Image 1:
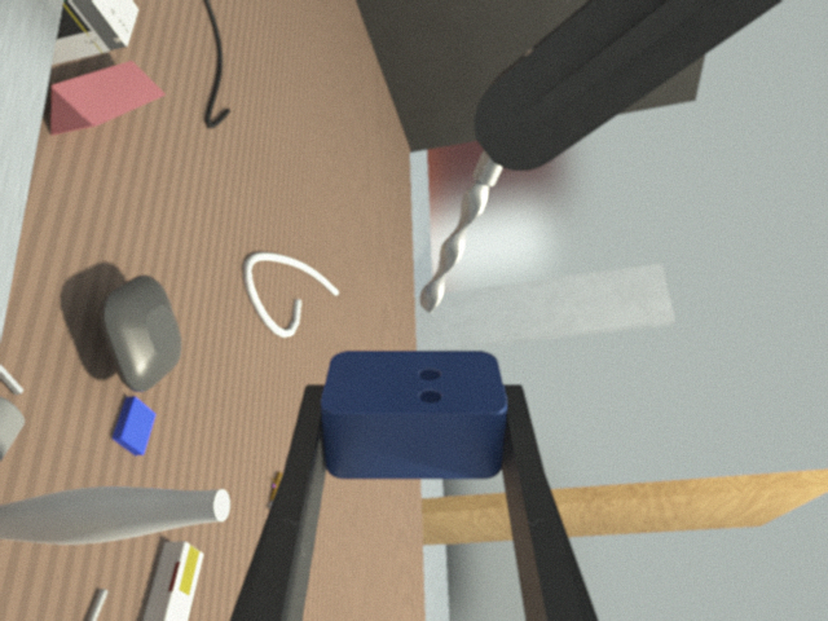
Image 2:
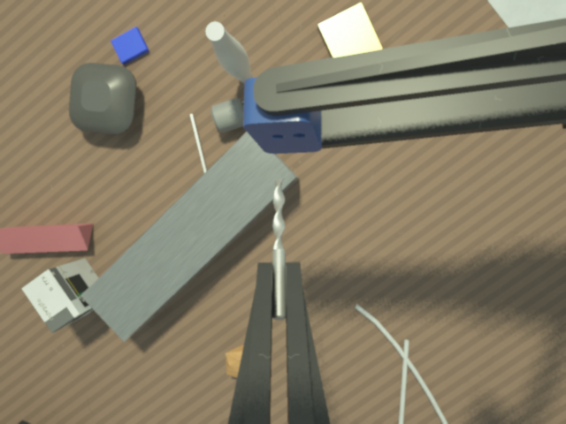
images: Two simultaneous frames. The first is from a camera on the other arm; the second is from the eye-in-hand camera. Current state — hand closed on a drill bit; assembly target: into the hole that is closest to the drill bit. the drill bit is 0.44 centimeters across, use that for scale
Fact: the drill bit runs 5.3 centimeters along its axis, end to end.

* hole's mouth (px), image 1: [429, 373]
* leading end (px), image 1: [425, 306]
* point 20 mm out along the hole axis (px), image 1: [430, 291]
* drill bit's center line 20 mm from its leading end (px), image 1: [463, 223]
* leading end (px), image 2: [279, 180]
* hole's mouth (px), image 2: [277, 136]
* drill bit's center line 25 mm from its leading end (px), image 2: [279, 239]
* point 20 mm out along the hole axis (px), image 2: [276, 188]
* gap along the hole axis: 16.7 mm
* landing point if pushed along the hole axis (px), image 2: [279, 137]
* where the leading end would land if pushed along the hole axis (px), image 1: [424, 375]
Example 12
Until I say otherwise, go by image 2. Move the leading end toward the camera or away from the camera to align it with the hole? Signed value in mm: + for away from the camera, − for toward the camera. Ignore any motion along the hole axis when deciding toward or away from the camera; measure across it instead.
-0.9
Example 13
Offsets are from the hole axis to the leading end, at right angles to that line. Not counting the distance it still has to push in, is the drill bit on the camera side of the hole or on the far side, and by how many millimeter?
On the far side, 0.9 mm.
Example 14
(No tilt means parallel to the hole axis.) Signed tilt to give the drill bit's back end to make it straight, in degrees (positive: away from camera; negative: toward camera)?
+21°
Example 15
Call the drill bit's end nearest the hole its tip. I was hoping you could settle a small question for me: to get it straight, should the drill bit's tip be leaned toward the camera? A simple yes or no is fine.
Yes
